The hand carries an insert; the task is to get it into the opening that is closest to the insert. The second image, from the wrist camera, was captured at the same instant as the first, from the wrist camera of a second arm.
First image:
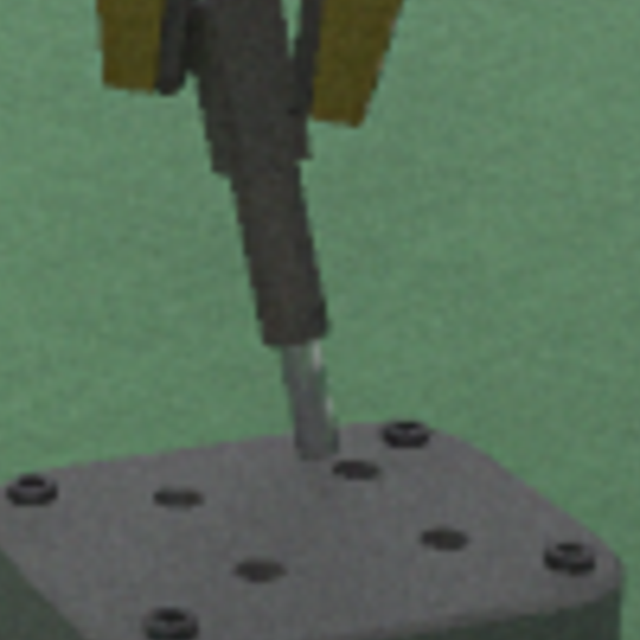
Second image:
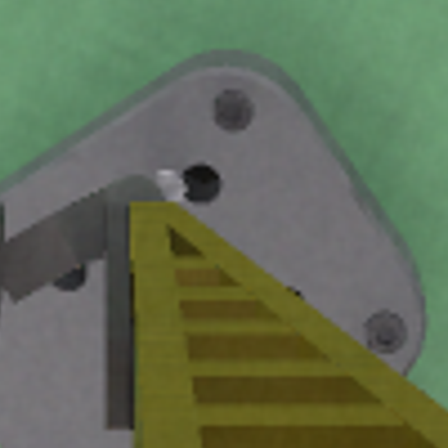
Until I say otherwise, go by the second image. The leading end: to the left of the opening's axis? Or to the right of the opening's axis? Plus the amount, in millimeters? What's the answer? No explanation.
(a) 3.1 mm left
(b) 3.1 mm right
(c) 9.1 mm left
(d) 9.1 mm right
a
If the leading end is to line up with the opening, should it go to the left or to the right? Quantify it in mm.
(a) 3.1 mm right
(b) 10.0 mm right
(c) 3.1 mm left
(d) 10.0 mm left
a
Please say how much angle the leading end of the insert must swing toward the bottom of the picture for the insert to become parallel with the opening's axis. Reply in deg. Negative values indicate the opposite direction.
-3
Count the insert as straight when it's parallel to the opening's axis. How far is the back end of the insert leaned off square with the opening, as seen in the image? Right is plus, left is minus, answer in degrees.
-14°
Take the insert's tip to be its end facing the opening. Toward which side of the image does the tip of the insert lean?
Right
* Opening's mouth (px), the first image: (357, 470)
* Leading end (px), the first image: (319, 453)
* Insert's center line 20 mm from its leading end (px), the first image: (272, 216)
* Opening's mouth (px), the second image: (200, 184)
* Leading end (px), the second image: (168, 188)
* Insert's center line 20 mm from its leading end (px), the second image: (102, 222)
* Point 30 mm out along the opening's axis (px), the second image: (184, 260)
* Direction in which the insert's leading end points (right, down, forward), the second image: [0.32, -0.07, 0.95]
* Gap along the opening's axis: 1.2 mm
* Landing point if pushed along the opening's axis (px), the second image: (169, 185)
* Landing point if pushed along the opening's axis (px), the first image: (318, 467)
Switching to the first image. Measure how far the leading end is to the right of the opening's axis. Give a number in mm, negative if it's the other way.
-3.1
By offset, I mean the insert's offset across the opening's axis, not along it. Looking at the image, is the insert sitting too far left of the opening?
Yes
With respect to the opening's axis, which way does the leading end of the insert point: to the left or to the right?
Right
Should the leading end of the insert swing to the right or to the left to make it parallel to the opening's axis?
Left
